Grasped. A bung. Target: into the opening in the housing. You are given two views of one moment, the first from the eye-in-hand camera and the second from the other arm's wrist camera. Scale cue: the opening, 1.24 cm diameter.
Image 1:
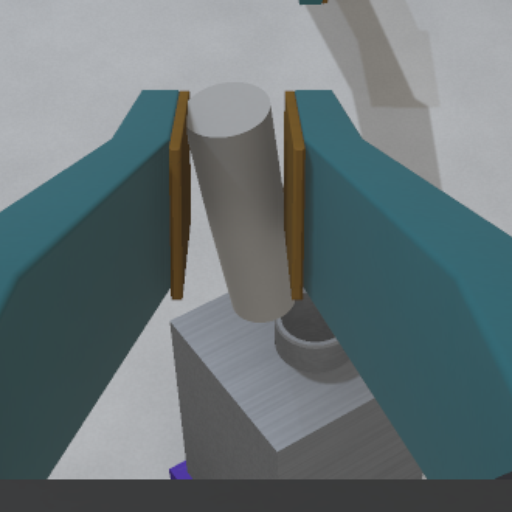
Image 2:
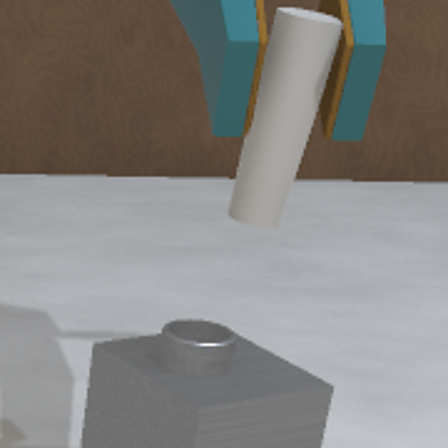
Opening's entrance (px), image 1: [315, 316]
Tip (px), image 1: [263, 298]
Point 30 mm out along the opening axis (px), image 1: [314, 191]
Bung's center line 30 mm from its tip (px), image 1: [235, 158]
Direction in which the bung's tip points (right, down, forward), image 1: [0.15, 0.76, 0.63]
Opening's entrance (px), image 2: [199, 331]
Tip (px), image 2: [253, 219]
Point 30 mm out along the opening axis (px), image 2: [224, 180]
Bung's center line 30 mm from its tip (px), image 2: [296, 66]
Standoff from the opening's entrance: 19.4 mm
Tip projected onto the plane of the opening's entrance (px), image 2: [236, 312]
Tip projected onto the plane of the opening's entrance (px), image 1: [267, 377]
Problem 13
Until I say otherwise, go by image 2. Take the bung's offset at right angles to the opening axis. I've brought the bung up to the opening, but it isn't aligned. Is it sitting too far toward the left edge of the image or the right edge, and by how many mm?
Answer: The right edge, 6.8 mm
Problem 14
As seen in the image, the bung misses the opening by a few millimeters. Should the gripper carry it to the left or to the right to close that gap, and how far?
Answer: To the left, 6.8 mm
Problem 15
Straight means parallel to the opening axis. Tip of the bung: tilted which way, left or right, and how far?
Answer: 6° to the left
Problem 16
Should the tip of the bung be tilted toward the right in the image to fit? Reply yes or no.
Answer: yes
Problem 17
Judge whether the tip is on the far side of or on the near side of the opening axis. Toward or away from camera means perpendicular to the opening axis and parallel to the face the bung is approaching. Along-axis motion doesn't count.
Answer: Far side
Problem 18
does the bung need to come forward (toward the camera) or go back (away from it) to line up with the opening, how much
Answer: forward, 15.1 mm
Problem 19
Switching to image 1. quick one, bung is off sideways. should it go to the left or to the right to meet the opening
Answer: to the right
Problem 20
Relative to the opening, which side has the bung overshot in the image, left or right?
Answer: Left
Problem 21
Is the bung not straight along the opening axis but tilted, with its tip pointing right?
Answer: Yes
